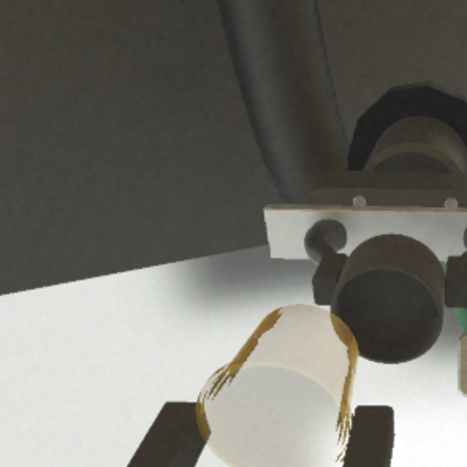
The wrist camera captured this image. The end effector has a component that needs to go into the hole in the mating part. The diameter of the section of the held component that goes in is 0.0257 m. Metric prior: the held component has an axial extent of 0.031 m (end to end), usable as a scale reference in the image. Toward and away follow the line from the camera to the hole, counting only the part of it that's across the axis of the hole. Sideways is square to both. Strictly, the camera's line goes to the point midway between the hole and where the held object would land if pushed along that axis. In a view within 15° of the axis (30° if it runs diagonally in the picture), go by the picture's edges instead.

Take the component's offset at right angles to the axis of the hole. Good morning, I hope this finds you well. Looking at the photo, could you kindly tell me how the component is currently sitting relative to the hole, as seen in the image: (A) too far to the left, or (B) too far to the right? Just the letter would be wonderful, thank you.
A

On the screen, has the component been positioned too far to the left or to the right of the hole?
It has been positioned too far to the left.

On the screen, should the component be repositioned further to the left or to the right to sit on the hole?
It should be repositioned further to the right.
